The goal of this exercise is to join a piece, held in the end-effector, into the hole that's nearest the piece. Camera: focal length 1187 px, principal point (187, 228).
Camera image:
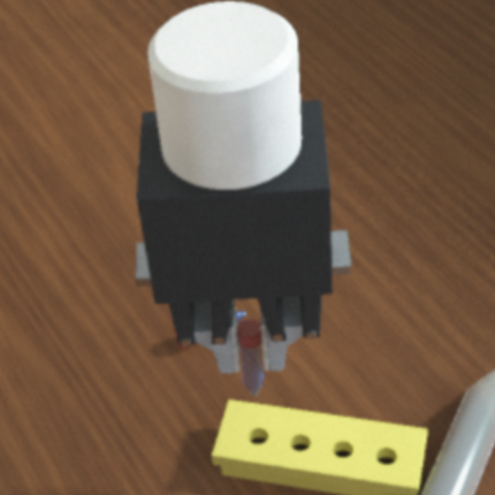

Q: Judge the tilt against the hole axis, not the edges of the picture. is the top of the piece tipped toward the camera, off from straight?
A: no
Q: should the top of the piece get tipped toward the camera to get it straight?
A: yes
